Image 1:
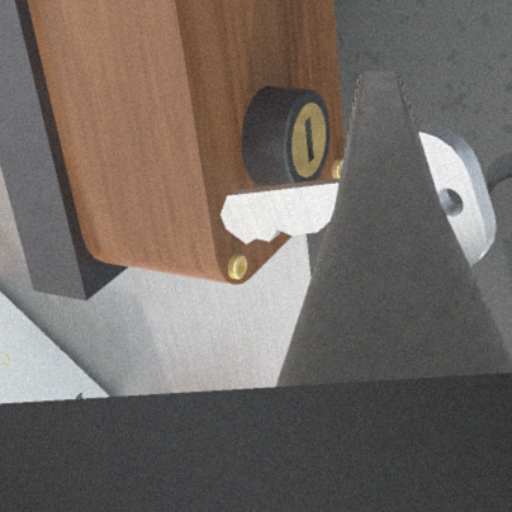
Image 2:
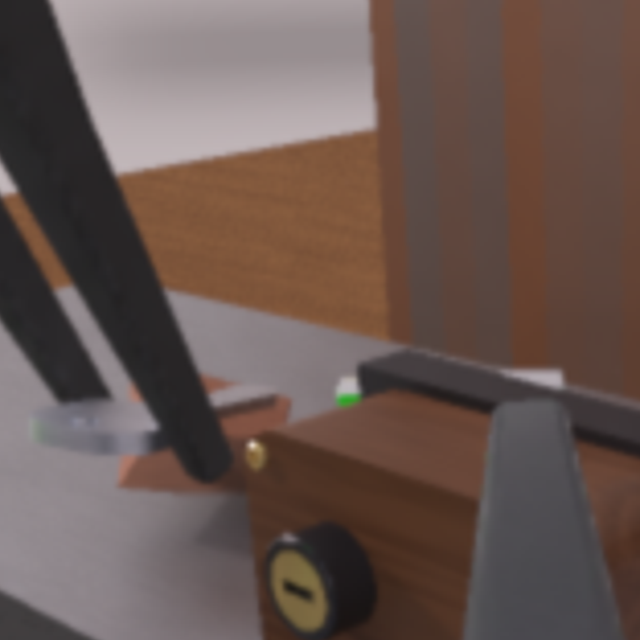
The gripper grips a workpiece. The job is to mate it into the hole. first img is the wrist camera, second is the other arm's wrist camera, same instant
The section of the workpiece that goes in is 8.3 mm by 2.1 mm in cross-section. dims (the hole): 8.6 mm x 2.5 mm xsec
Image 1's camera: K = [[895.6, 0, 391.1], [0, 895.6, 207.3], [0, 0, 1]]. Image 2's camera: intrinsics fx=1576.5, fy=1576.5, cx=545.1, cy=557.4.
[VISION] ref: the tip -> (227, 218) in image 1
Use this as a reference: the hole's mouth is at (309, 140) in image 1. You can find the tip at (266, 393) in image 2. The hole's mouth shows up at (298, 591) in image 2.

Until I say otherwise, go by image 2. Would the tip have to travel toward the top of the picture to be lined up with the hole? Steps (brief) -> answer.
Tip at (266, 393), hole at (298, 591)
Gap along the axis ≈ 3.9 mm
Pushed straight in, it lands at (286, 387)
Its miss has a component of 195.6 px toward the top of the picture
Scale that way ≈ 6.09 px/mm
Offset = 195.6 / 6.09 = 32.1 mm
=> No
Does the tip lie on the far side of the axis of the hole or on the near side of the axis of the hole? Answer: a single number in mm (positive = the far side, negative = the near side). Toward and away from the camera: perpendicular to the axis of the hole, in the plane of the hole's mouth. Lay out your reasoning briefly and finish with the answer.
Image 2: tip at (266, 393), hole at (298, 591)
Image 1: tip at (227, 218), hole at (309, 140)
Let g be the gap along the axis, d the offset away from image 2's camera, and s the offset downward in image 2
s ≈ -32.1 mm
In image 2 it looks -7.2 mm out along the axis: 0.84 g + 0.54 d + 0.04 s = -7.2
In image 1 it looks 13.5 mm across the axis (down is positive): 0.65 d - 0.76 s = 13.5
Solving: g = 3.7 mm, d = -16.8 mm
=> -16.8
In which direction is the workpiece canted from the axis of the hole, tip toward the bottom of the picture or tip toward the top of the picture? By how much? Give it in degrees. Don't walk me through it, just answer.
1 degree down
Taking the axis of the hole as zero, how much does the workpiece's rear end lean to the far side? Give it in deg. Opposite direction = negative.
-19
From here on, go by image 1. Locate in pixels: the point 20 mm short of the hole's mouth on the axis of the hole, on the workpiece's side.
(407, 150)
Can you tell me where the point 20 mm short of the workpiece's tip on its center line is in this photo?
(326, 209)
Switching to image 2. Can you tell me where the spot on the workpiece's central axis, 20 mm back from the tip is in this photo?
(186, 410)
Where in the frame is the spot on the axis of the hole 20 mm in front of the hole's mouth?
(201, 630)
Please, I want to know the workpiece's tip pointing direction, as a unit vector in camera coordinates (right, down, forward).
[0.44, -0.22, 0.87]
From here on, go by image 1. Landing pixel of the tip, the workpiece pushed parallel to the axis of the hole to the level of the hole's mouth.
(206, 215)
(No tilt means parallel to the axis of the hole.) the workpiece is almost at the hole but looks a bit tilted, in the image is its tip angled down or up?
its tip is angled down.
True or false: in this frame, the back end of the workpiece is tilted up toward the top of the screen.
True
